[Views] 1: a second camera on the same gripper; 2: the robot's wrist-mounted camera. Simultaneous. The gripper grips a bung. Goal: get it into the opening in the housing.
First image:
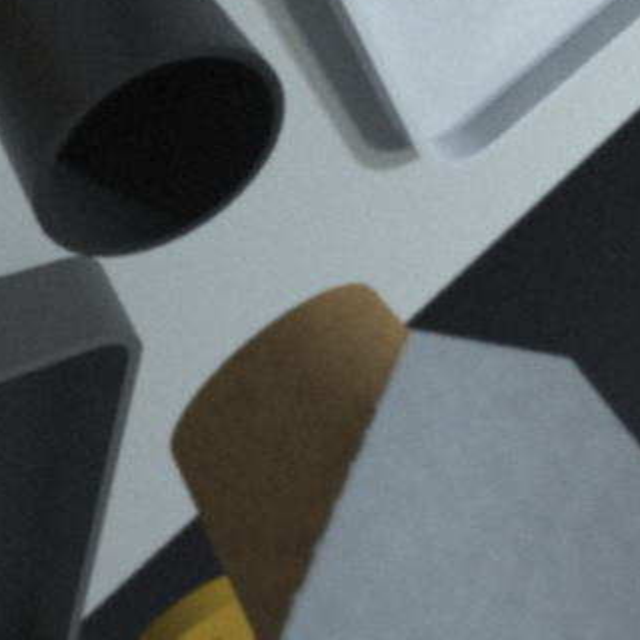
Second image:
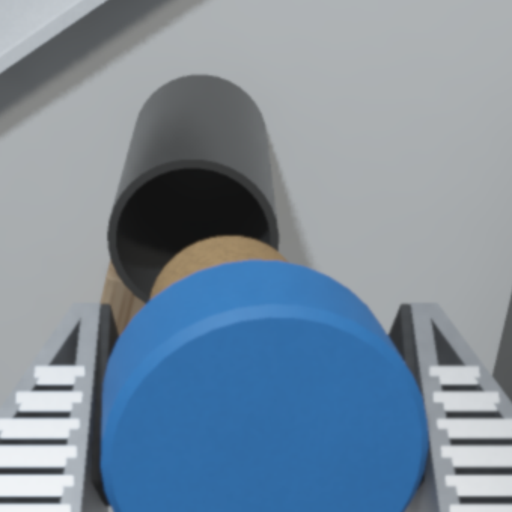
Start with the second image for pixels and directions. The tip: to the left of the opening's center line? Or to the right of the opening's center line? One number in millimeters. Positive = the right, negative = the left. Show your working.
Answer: Tip at (227, 310), opening at (193, 241)
Gap along the axis ≈ 25.8 mm
Pushed straight in, it lands at (227, 239)
Its miss has a component of 33.9 px to the right
Scale that way ≈ 6.01 px/mm
Offset = 33.9 / 6.01 = 5.6 mm
So: 5.6
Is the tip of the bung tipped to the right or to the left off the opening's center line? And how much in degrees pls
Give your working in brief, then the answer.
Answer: Tip at (227, 310)
30 mm back along its center line: (255, 411)
If it were straight, that would be at (227, 429)
The difference has a component of 26.4 px to the right
At about 8.62 px/mm, that's 26.4 / 8.62 = 3.1 mm
Its back end leans asin(3.1 / 30) = 6° that way, so its tip points to the left
So: Left, 6°
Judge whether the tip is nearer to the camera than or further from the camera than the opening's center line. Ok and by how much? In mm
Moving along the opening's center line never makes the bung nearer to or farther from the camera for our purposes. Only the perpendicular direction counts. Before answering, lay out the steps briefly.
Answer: The second image: tip at (227, 310), opening at (193, 241)
The first image: tip at (280, 372), opening at (169, 153)
Let g be the gap along the axis, d the offset away from the second image's camera, and s the offset to the right in the second image
s ≈ 5.6 mm
In the second image it looks 9.5 mm out along the axis: 0.4 g + 0.92 d - 0.04 s = 9.5
In the first image it looks 22.9 mm out along the axis: 0.76 g - 0.32 d + 0.57 s = 22.9
Solving: g = 25.7 mm, d = -0.6 mm
So: Nearer, 0.6 mm
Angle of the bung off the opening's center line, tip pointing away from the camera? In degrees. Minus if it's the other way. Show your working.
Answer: Tip at (227, 310)
30 mm back along its center line: (255, 411)
If it were straight, that would be at (227, 429)
The difference has a component of 17.6 px nearer to the camera
At about 7.22 px/mm, that's 17.6 / 7.22 = 2.4 mm
Its back end leans asin(2.4 / 30) = 5° that way, so its tip points further from the camera
So: 5
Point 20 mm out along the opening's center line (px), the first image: (256, 287)
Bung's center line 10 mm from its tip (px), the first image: (341, 465)
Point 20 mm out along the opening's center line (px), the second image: (189, 295)
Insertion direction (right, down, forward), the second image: [0.00, -0.45, 0.89]
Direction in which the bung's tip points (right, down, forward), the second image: [-0.11, -0.38, 0.92]
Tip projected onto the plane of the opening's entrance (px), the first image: (167, 191)
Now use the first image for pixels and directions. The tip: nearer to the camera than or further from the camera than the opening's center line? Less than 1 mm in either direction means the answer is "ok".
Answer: Further
